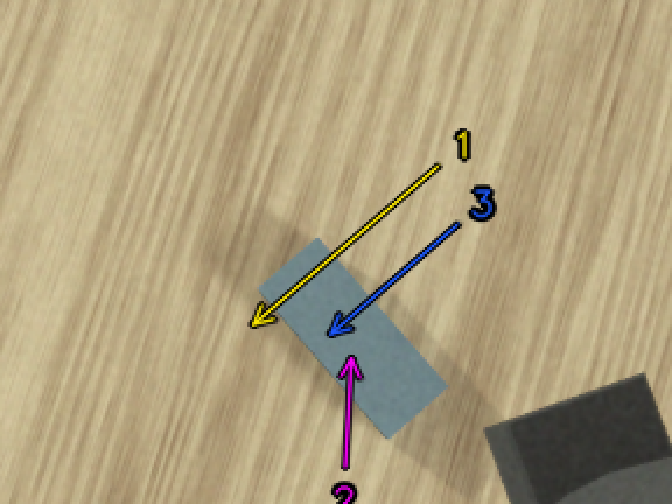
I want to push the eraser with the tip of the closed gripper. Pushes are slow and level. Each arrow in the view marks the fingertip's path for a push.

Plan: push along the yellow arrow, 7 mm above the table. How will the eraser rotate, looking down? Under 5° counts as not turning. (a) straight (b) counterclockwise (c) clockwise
b
